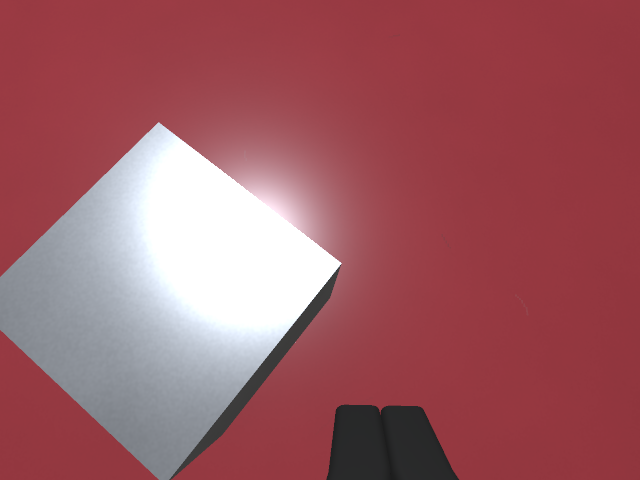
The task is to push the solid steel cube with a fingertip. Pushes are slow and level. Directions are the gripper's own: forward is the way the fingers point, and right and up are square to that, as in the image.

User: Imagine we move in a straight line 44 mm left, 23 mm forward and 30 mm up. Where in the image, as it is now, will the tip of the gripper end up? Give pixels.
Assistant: (201, 256)

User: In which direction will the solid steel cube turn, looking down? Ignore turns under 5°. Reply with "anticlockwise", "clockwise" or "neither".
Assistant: anticlockwise
